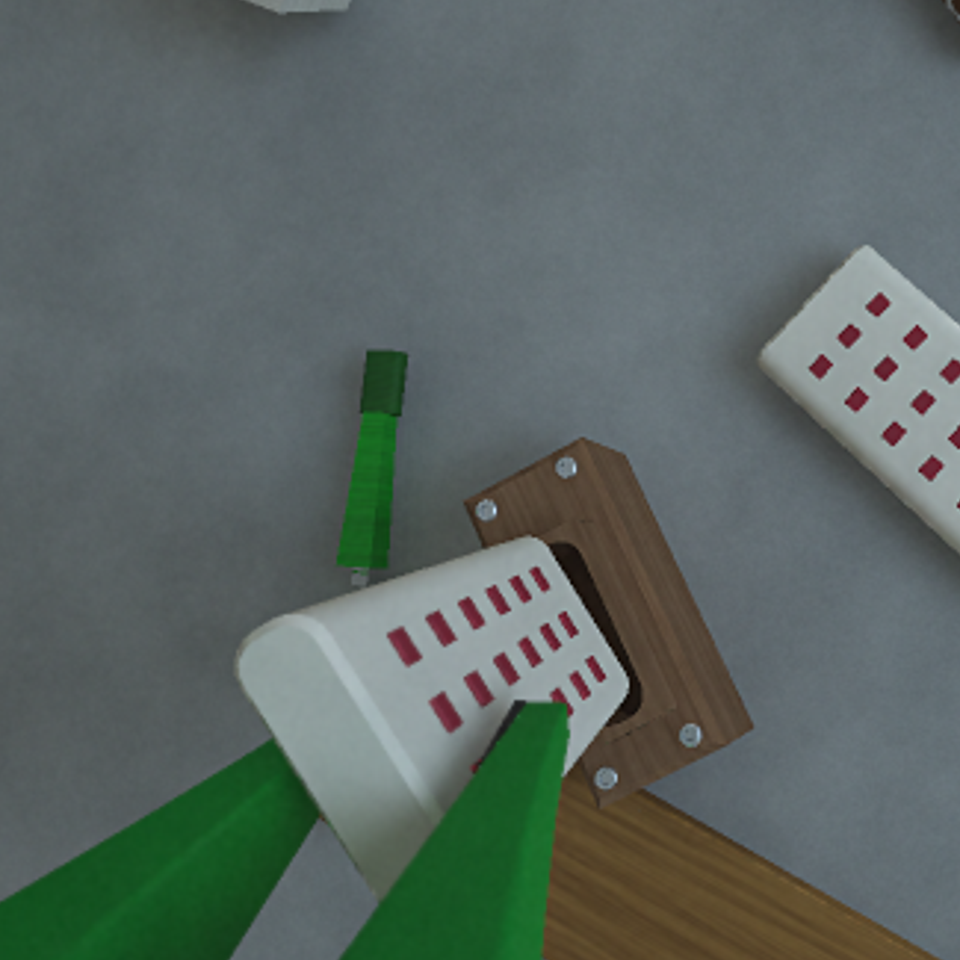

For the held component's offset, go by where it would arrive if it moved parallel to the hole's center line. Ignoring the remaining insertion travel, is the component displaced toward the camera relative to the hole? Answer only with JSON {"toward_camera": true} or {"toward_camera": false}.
{"toward_camera": false}
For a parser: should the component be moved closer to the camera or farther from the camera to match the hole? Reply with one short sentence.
It should be moved closer to the camera.
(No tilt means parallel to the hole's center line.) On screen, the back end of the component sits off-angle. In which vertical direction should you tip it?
Up
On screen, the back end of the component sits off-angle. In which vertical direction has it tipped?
Down
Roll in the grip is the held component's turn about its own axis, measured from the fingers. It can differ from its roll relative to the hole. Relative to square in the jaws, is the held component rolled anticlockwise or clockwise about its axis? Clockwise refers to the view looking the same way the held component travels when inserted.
anticlockwise
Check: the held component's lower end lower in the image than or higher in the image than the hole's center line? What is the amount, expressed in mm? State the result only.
higher, 2.0 mm
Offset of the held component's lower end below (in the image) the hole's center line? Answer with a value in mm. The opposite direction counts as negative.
-2.0
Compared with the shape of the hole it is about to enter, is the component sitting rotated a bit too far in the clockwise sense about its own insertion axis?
No
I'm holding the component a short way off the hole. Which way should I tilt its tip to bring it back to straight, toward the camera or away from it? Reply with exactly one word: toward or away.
toward
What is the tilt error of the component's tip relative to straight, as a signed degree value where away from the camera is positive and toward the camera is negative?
+7°
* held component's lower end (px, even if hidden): (563, 624)
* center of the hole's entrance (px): (583, 632)
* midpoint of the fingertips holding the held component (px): (451, 714)
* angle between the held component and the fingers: 16°
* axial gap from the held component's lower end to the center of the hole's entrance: 6.2 mm
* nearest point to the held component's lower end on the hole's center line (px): (572, 633)
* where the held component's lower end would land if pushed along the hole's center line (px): (574, 623)
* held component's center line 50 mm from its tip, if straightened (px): (434, 635)
